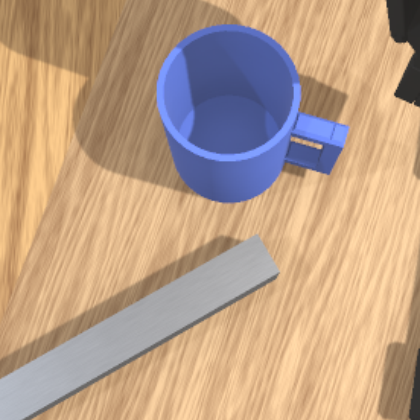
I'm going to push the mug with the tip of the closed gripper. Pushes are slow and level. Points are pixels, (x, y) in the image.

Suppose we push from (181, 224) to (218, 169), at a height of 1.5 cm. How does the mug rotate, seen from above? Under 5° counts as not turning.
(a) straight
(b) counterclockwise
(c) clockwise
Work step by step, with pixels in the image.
In the image, it goes mostly up.
The center of mass is at (239, 129). Projected to the push's height, it's at (239, 141).
The push's line passes through the center of mass.
Pushing up, through the center of mass, slides it with almost no turn.
Answer: a
